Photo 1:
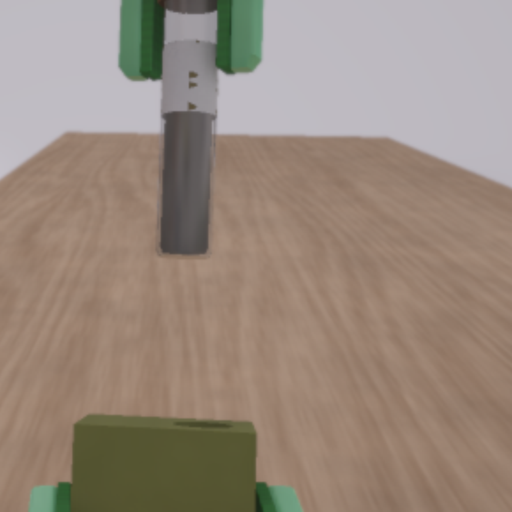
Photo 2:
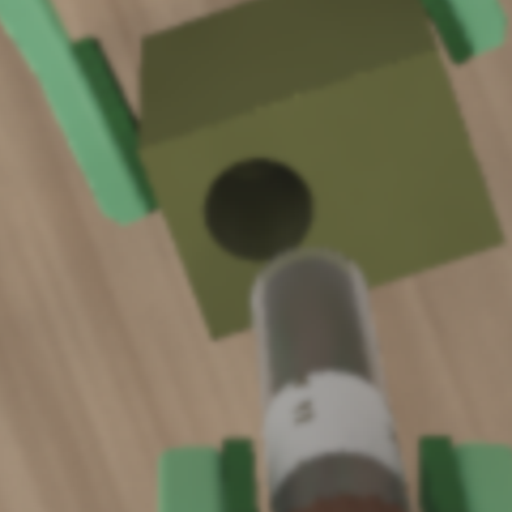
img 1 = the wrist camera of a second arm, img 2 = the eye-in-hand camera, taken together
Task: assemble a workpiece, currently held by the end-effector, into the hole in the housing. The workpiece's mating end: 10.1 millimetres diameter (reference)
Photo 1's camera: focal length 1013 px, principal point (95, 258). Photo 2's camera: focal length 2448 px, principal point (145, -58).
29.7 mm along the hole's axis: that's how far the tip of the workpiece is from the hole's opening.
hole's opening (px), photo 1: (202, 424)
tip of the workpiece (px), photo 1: (183, 257)
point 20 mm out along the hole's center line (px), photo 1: (206, 313)
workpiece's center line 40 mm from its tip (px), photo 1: (191, 38)
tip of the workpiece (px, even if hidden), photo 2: (309, 295)
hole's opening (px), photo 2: (258, 210)
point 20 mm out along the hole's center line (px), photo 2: (267, 291)
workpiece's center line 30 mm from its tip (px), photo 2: (333, 460)
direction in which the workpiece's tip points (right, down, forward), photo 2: [0.01, -0.27, 0.96]
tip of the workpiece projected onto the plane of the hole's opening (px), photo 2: (291, 173)
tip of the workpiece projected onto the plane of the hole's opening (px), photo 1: (178, 424)
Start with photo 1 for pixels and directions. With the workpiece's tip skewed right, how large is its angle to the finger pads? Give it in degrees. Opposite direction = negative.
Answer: 0
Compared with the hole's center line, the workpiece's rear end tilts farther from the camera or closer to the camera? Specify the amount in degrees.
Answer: 0 degrees
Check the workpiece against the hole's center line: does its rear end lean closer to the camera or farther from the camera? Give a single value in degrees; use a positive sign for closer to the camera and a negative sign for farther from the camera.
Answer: 0
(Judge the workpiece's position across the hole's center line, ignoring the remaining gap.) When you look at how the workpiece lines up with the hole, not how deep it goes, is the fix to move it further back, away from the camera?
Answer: Yes
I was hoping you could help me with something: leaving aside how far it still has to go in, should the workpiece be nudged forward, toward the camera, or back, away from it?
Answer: back
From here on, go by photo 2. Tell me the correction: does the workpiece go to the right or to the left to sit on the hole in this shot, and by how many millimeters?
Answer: To the left, 4 millimeters
